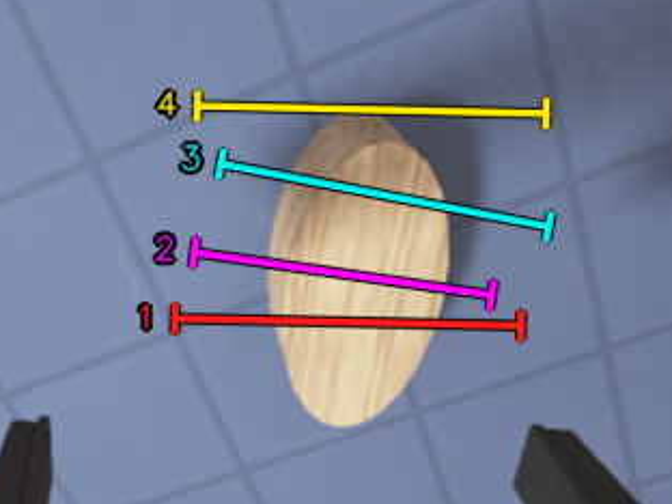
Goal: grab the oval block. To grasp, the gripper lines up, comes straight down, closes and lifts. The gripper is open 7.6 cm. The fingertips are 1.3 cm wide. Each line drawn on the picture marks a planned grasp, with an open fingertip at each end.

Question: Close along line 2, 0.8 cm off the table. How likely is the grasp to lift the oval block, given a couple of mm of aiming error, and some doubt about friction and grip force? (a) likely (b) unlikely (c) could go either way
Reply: a
